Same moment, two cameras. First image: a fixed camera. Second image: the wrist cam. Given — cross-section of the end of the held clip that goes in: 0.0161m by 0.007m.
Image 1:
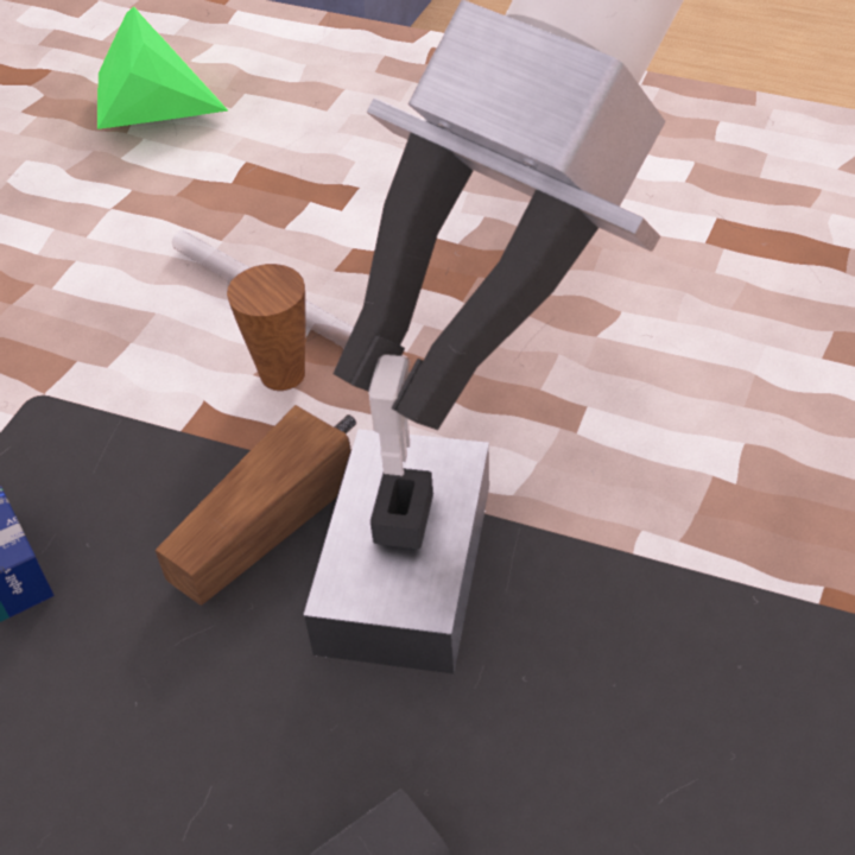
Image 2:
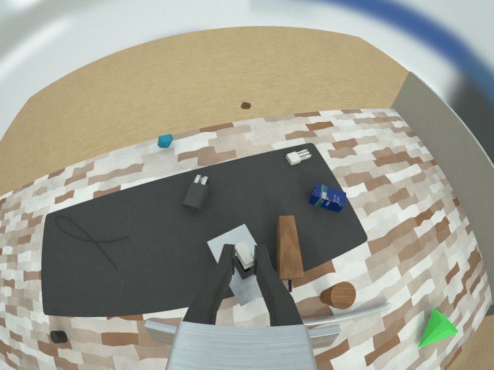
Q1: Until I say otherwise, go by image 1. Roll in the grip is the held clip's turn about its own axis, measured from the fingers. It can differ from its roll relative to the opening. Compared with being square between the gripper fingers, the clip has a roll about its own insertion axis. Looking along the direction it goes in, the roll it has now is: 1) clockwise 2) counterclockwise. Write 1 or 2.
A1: 2
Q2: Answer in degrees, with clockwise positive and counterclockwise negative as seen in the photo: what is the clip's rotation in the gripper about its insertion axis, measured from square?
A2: -30°
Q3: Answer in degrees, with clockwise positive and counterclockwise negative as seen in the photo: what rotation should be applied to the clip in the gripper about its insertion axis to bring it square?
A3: +30°
